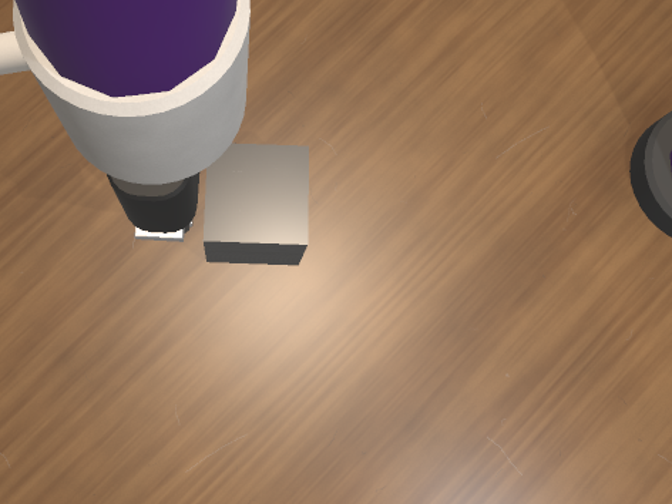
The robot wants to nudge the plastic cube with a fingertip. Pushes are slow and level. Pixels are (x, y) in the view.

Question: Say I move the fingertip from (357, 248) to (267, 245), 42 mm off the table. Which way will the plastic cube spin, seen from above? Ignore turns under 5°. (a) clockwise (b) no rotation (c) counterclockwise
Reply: a
